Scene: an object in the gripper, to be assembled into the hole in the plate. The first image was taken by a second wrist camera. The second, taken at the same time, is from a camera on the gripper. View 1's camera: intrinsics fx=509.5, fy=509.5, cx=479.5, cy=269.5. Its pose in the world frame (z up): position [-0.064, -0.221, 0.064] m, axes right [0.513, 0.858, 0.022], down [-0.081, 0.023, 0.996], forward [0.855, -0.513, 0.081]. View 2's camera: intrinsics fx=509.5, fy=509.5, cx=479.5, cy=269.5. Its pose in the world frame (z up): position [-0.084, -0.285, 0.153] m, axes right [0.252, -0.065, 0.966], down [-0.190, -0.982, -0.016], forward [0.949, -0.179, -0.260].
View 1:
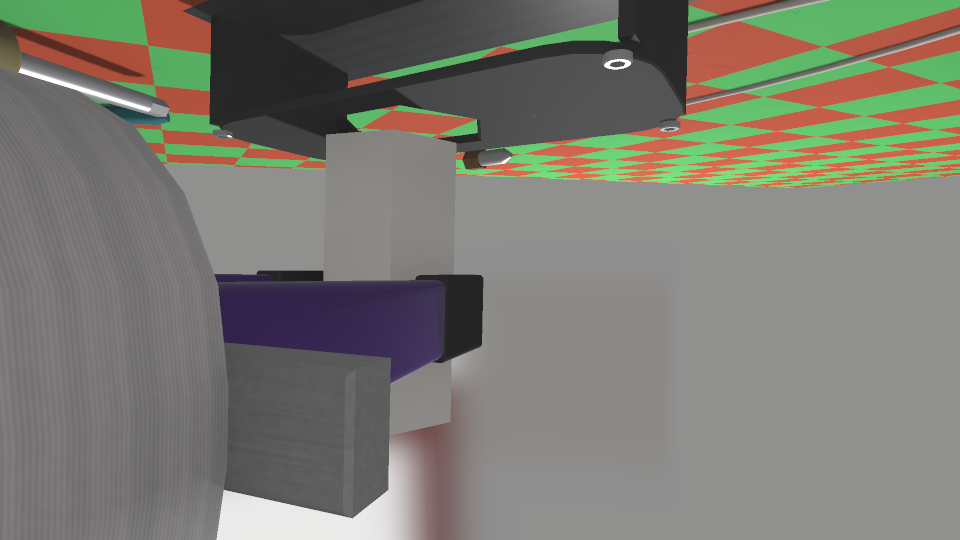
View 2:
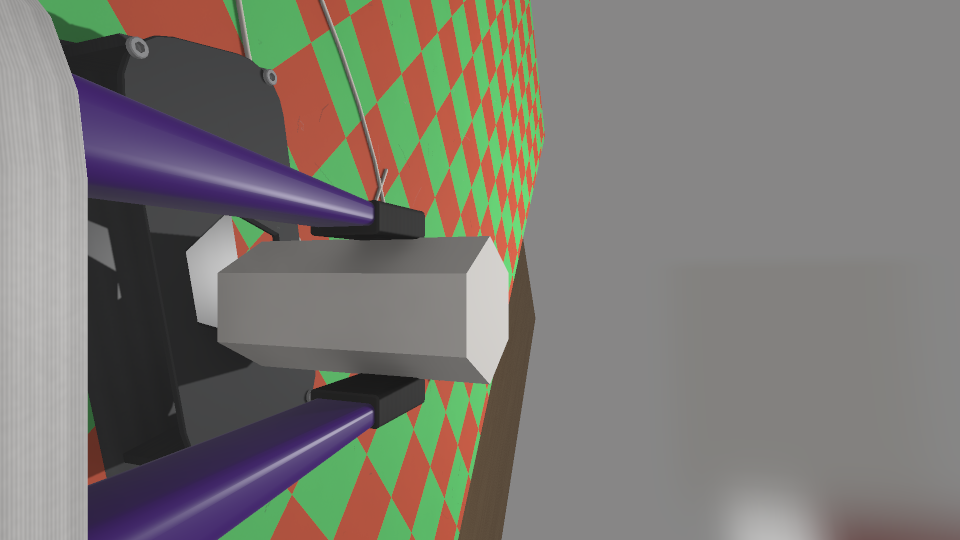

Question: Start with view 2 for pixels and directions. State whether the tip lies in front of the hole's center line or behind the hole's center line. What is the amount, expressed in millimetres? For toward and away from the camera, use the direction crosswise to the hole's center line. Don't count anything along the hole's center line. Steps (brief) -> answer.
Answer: View 2: tip at (262, 303), hole at (242, 274)
View 1: tip at (392, 147), hole at (413, 129)
Let g be the gap along the axis, d the offset away from view 2's camera, and s the offset downward in view 2
s ≈ 9.3 mm
In view 2 it looks 6.0 mm out along the axis: 0.71 g + 0.71 d - 0.03 s = 6.0
In view 1 it looks 5.3 mm out along the axis: 0.97 g + 0.23 d + 0.11 s = 5.3
Solving: g = 3.0 mm, d = 5.8 mm
Answer: Behind, 5.8 mm
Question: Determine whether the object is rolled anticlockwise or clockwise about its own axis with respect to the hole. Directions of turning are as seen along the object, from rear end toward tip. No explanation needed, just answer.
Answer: Clockwise
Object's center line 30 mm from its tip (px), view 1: (390, 248)
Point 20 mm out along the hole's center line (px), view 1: (411, 201)
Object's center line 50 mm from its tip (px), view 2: (396, 307)
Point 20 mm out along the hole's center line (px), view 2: (292, 275)
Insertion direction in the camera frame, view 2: [-0.94, 0.00, 0.34]
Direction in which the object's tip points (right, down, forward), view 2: [-0.94, 0.00, 0.34]
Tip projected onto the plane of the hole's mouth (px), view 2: (254, 303)
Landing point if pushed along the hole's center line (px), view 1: (392, 136)
